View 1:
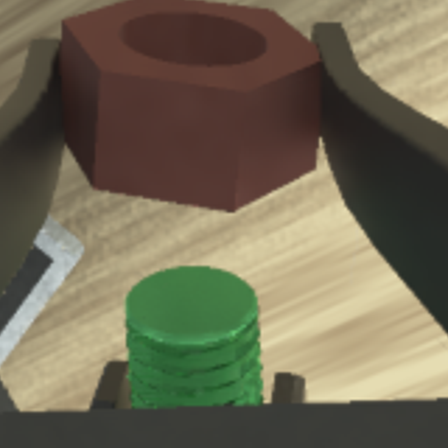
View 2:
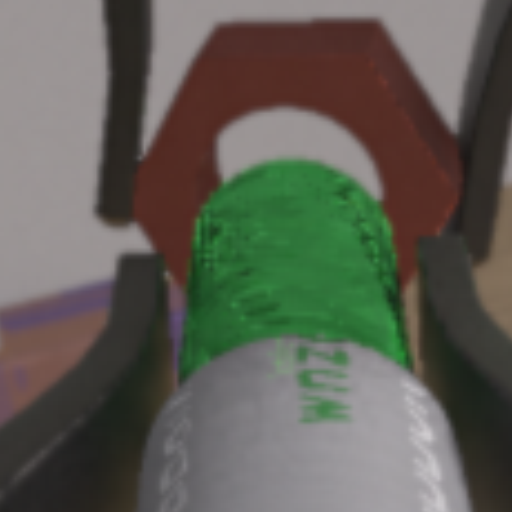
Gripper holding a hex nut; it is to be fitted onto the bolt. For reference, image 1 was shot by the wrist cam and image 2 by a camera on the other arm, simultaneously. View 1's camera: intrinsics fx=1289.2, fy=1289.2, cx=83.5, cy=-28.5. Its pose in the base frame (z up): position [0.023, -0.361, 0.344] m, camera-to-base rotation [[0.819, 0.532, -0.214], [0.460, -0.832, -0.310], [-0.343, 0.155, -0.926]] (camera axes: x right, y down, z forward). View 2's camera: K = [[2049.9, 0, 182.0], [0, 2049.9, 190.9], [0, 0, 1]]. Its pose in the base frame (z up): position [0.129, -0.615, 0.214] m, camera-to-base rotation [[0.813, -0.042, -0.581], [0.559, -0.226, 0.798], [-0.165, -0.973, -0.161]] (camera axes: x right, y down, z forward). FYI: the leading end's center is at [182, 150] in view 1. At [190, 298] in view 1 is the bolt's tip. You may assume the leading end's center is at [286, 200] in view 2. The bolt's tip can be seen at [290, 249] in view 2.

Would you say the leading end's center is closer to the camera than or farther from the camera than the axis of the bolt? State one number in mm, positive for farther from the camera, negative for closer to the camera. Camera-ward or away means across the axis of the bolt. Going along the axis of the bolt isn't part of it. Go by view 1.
+3
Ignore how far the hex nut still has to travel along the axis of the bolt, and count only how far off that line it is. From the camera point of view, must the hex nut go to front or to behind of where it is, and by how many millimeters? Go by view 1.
To front, 3 mm
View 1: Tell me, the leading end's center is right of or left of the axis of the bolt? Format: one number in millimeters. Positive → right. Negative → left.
0
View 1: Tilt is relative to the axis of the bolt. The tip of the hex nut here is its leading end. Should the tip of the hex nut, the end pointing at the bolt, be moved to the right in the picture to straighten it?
Yes
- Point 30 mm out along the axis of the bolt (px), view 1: [177, 107]
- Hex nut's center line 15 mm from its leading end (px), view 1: [191, 51]
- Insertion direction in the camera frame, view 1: [0.08, 0.95, 0.30]
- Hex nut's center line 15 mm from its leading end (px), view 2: [303, 159]
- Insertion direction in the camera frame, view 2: [-0.03, 0.33, -0.94]
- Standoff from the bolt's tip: 22 mm
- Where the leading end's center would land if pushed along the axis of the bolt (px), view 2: [290, 275]
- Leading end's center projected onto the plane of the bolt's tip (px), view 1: [191, 288]
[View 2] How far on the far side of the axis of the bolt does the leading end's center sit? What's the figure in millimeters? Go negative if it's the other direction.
+3
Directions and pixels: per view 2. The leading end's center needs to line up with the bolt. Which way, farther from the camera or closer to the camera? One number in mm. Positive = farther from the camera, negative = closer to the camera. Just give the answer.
-3
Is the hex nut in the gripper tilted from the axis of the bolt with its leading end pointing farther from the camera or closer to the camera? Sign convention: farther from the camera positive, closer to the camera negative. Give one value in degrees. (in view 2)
-1
